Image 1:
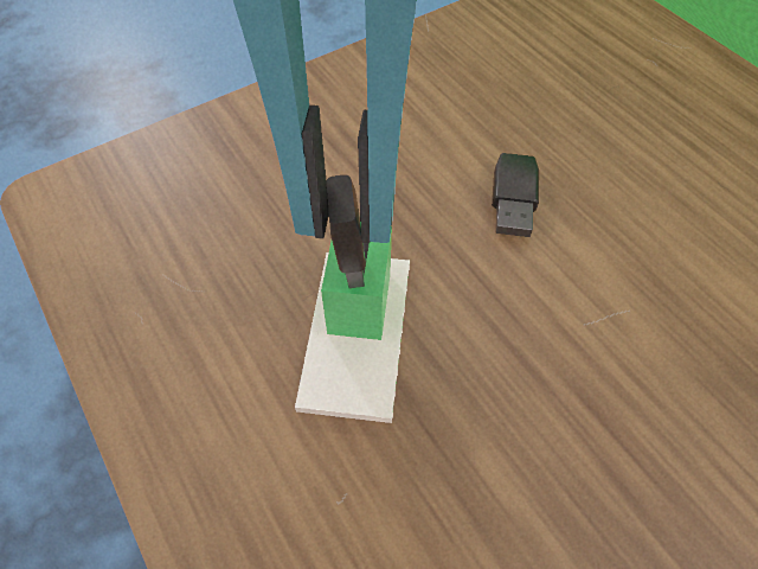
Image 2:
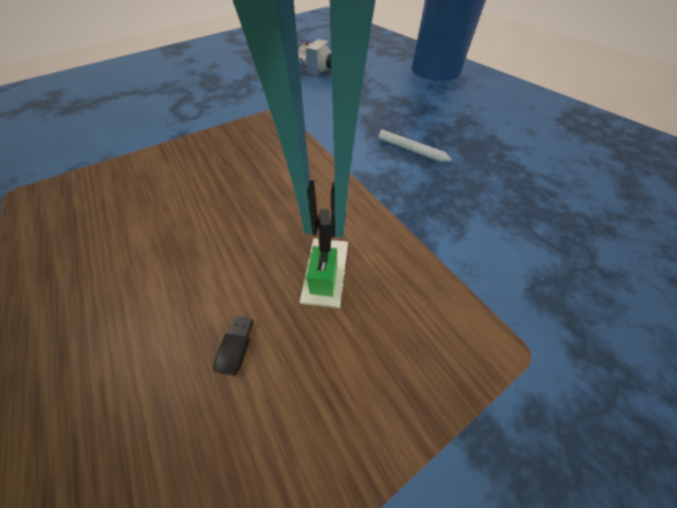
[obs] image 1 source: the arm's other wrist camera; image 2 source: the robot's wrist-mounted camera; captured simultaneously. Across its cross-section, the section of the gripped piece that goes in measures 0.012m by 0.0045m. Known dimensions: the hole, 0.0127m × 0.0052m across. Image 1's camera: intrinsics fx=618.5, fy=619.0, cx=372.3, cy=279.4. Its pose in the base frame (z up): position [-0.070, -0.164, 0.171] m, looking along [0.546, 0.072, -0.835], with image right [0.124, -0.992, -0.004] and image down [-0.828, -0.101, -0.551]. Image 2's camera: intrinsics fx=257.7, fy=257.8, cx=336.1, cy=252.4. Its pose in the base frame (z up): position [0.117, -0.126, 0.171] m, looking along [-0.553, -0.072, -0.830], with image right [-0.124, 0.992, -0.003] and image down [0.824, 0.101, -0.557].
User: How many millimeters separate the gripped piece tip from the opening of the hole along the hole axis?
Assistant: 0.9 mm
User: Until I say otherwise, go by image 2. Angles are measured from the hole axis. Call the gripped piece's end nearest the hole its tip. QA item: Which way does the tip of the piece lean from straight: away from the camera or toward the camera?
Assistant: The tip leans 5.6° toward the camera.
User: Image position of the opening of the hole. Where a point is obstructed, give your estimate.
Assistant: (322,262)
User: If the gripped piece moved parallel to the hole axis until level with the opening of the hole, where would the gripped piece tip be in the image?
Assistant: (323,256)
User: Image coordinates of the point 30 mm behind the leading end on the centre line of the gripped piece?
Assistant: (325,222)
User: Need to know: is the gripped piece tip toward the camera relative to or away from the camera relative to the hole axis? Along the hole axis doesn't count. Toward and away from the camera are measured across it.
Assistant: Away
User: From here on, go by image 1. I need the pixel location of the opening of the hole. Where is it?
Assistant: (357,257)
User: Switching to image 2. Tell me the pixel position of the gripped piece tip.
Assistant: (323,255)
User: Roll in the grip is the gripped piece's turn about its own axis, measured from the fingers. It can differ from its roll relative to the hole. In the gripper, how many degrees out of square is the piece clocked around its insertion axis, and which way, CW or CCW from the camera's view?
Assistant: 13.5° CCW
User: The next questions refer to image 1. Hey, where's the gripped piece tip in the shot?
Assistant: (354,268)
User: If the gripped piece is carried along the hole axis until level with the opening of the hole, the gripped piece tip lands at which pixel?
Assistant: (354,270)
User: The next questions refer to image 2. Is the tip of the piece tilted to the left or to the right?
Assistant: The tip is tilted to the left.
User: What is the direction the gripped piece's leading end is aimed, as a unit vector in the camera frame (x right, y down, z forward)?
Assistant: [-0.06, 0.64, 0.77]
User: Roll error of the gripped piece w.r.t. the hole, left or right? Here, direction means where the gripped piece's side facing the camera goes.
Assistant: Right
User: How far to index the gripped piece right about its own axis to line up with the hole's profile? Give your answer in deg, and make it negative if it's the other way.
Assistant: -13.3
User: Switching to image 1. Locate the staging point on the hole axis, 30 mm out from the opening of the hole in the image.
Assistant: (354,185)
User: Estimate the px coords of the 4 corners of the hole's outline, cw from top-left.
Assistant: (351,238), (369,240), (363,277), (345,275)
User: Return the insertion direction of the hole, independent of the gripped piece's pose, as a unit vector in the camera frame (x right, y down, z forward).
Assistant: [0.00, 0.55, 0.83]
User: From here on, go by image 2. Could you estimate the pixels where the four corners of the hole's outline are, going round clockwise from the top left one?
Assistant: (320,253), (327,254), (324,271), (316,270)
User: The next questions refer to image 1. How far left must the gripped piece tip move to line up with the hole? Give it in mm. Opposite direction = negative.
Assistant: -1.0
